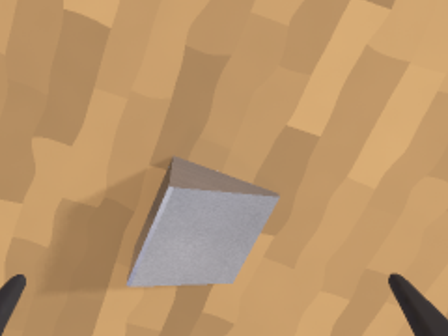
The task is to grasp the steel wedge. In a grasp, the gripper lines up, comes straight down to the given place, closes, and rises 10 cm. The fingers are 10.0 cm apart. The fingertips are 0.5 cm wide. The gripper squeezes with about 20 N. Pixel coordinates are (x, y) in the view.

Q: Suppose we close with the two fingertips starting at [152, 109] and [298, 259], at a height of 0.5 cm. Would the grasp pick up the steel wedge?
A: No.
